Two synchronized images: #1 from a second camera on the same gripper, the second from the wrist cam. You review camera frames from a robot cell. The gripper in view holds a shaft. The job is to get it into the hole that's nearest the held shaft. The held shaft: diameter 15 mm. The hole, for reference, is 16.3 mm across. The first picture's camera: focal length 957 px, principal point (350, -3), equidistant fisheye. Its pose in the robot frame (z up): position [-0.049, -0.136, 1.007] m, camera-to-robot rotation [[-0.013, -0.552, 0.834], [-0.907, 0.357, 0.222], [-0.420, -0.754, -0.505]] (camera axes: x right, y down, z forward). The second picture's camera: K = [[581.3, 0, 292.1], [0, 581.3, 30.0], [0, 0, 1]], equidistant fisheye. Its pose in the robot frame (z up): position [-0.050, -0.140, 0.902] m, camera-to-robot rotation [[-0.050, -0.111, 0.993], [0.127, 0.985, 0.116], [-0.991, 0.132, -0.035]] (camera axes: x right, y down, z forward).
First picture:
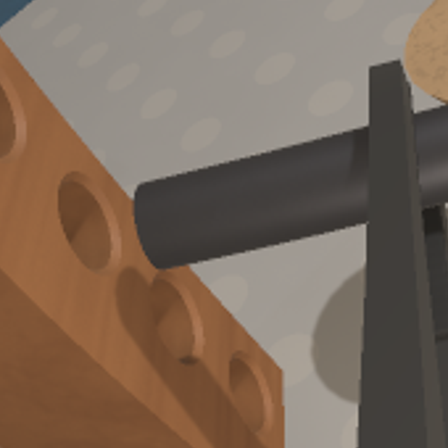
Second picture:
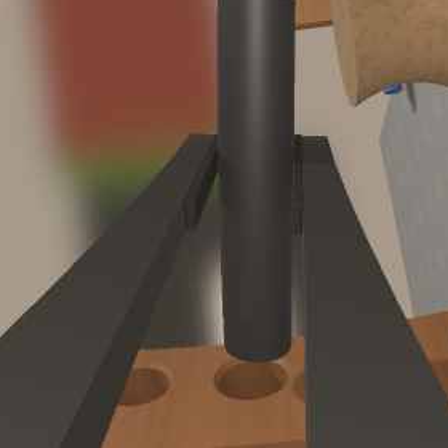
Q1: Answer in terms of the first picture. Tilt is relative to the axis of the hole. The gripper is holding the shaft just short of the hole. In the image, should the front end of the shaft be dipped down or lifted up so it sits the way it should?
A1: down

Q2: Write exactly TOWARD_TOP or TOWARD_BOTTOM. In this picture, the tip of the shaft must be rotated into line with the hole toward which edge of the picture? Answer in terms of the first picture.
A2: TOWARD_BOTTOM

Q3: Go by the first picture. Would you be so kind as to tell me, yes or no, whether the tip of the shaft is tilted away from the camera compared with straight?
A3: No

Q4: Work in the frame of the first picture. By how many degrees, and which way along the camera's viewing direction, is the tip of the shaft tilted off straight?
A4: 5° toward the camera
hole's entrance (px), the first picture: (90, 223)
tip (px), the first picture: (152, 226)
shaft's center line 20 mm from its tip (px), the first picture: (265, 200)
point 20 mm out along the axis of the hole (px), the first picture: (189, 186)
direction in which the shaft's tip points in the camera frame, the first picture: [-0.96, 0.27, 0.11]
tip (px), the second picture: (257, 343)
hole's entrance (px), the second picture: (252, 375)
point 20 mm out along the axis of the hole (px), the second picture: (238, 306)
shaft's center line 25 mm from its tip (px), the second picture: (256, 246)
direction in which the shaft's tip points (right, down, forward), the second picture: [-0.01, 1.00, 0.07]
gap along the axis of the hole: 11.2 mm
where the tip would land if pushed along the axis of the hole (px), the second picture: (265, 381)
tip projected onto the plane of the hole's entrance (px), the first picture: (98, 246)

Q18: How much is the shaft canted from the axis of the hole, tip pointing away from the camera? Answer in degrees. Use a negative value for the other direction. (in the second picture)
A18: 2

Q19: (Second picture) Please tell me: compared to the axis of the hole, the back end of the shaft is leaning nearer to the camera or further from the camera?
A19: nearer
